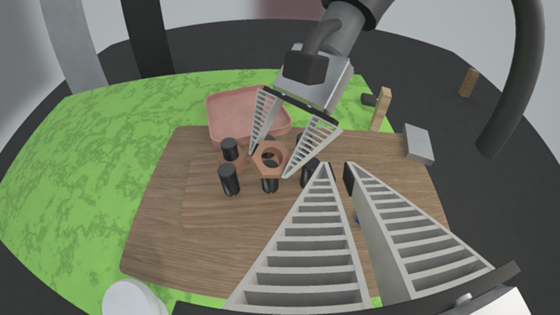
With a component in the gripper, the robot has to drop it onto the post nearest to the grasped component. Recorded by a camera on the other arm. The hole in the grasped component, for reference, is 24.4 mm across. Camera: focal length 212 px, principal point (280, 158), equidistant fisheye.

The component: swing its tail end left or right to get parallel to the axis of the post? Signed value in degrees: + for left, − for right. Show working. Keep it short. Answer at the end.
Bottom at (268, 162)
20 mm back along its center line: (272, 157)
If it were straight, that would be at (268, 150)
The difference has a component of 3.4 px right
At about 0.91 px/mm, that's 3.4 / 0.91 = 3.7 mm
Its tail end leans asin(3.7 / 20) = 11° that way, so its bottom points left
=> +11
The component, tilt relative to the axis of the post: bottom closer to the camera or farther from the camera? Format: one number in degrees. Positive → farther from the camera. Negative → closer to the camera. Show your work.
Bottom at (268, 162)
20 mm back along its center line: (272, 157)
If it were straight, that would be at (268, 150)
The difference has a component of 5.9 px closer to the camera
At about 0.67 px/mm, that's 5.9 / 0.67 = 8.8 mm
Its tail end leans asin(8.8 / 20) = 26° that way, so its bottom points farther from the camera
=> +26
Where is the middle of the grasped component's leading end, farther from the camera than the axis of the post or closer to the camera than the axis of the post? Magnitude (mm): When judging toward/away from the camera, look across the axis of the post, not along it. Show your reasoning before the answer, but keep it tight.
Bottom at (268, 162), post at (269, 166)
Gap along the axis ≈ 14.0 mm
Pushed straight on, it lands at (269, 169)
Its miss has a component of 3.4 px closer to the camera
Scale that way ≈ 0.63 px/mm
Offset = 3.4 / 0.63 = 5.4 mm
=> closer, 5.4 mm
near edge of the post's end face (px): (269, 173)
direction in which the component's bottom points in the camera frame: [-0.23, 0.26, 0.94]
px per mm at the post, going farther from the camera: 0.6
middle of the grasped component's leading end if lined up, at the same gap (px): (269, 158)
